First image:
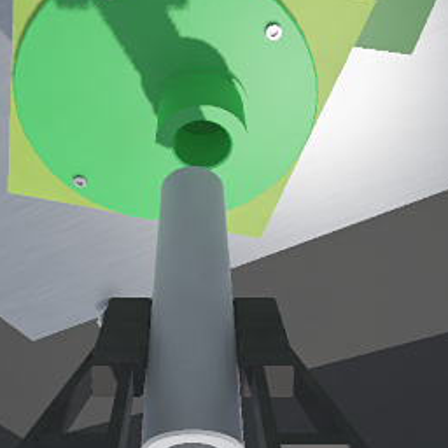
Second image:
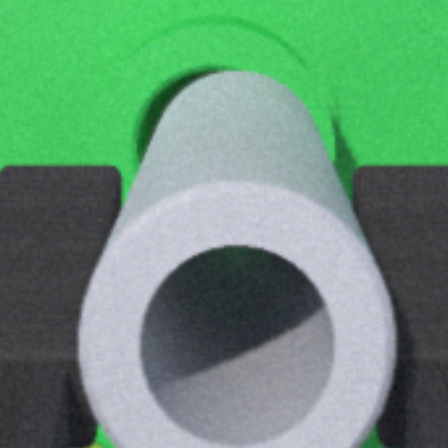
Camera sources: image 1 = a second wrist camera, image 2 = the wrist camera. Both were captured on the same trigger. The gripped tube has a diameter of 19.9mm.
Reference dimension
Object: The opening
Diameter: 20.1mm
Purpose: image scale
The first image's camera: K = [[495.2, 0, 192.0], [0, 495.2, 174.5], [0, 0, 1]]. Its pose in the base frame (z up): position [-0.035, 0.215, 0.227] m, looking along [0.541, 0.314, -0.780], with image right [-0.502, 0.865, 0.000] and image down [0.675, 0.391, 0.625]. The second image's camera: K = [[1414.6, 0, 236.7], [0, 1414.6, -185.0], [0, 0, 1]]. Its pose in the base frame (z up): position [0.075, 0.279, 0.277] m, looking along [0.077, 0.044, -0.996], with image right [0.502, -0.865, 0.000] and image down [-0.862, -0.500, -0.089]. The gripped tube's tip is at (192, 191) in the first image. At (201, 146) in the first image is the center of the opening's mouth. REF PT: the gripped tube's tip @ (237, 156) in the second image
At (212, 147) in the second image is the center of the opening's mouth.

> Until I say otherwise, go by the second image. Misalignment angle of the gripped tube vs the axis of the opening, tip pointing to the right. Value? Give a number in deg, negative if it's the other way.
0.0
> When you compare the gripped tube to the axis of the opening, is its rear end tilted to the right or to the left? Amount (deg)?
0.0 degrees
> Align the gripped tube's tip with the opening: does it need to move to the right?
No
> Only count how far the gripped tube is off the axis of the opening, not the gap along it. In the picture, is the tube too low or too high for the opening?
It's too high in the picture.
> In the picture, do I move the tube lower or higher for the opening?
Move it lower in the picture.
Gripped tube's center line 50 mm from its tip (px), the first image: (192, 329)
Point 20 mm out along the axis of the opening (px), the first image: (202, 182)
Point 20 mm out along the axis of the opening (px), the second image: (209, 172)
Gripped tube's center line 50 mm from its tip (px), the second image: (237, 248)
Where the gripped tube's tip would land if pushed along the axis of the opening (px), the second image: (237, 131)
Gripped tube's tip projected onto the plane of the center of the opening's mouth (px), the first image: (192, 150)
